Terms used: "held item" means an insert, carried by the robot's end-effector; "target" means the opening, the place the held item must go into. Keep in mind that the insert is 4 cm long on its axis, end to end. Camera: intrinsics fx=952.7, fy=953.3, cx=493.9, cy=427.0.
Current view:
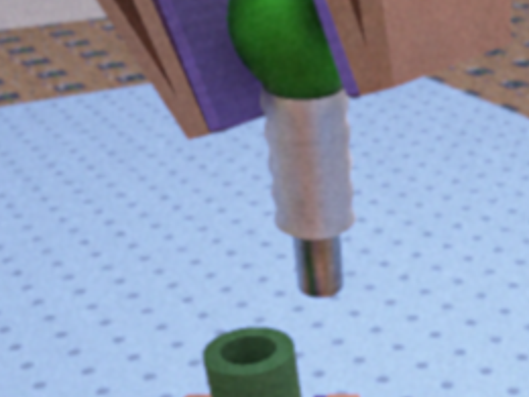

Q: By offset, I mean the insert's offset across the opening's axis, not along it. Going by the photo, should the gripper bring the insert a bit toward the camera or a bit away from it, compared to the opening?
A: A bit toward the camera, 6 mm.

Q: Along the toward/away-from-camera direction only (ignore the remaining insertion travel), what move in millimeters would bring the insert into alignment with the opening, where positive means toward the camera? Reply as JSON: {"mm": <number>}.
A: {"mm": 6}

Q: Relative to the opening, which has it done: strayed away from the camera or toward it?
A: away

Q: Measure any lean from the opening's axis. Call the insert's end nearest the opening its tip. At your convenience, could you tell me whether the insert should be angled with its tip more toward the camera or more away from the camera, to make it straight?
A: Toward

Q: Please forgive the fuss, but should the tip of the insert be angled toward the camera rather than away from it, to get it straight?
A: Yes

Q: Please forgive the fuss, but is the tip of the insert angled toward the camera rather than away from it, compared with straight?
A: No

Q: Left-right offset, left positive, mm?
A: -8 mm
